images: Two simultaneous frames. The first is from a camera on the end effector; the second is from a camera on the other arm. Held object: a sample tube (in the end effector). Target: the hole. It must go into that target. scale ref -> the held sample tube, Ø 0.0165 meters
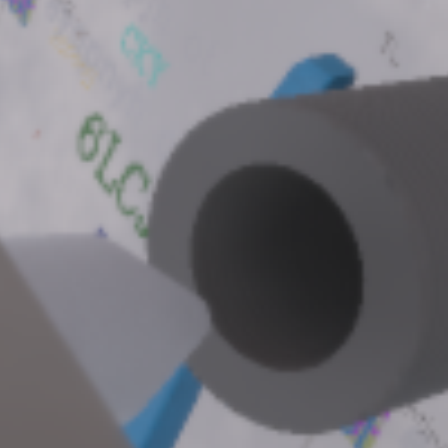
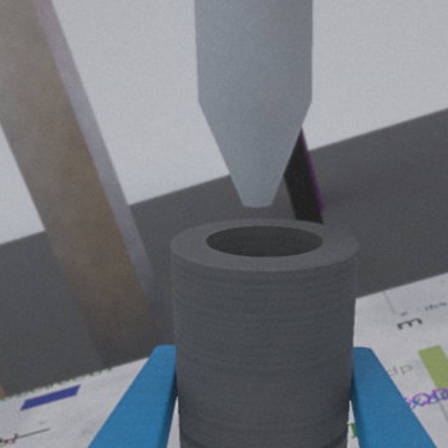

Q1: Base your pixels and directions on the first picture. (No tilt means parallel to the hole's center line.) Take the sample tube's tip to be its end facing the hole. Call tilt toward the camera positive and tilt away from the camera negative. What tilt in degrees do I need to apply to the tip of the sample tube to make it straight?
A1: +3°
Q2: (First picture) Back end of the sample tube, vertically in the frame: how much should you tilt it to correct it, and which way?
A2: 4°, down
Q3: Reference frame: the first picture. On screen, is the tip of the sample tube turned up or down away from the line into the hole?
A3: down
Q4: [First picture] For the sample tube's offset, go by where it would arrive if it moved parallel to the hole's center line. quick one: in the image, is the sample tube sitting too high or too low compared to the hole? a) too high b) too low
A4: b
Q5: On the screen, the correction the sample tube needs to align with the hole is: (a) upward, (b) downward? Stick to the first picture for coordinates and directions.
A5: (a) upward
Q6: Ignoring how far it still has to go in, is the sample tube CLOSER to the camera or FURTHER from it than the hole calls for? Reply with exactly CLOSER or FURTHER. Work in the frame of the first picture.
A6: FURTHER
